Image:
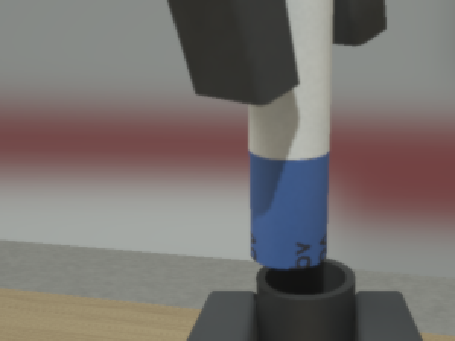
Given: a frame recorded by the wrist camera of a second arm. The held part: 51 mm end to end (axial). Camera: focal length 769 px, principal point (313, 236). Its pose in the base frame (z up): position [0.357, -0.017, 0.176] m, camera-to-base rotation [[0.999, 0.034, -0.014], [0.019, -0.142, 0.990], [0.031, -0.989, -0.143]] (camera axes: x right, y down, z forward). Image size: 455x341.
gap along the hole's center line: 6.5 mm
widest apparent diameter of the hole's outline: 81 px
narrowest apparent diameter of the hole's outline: 36 px
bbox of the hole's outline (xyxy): [264, 259, 346, 295]
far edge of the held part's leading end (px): (288, 241)
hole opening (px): (305, 276)
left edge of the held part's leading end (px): (250, 255)
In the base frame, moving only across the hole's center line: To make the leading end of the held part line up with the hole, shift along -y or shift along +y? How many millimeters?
+y, 4.3 mm
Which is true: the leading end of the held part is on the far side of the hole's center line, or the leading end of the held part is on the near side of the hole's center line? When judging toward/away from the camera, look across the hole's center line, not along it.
near side
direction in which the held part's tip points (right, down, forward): [-0.02, 0.93, 0.37]
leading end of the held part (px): (288, 255)
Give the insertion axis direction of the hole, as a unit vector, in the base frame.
[0.03, 0.26, -0.97]
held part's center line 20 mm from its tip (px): (289, 152)
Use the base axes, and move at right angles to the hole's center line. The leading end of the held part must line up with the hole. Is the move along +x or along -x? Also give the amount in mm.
+x, 3.0 mm
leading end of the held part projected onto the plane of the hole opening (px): (289, 286)
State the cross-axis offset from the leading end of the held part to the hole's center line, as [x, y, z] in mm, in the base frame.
[3.0, 4.3, 1.2]
